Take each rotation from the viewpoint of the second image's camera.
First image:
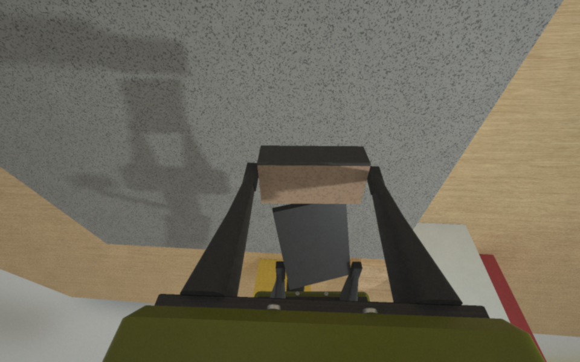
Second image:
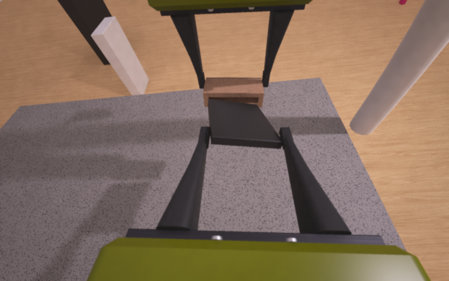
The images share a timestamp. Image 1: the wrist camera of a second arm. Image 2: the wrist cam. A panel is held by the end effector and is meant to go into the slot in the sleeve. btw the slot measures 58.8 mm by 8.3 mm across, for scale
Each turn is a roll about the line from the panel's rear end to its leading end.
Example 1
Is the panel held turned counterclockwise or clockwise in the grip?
clockwise

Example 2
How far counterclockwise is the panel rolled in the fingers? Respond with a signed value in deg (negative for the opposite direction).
-10
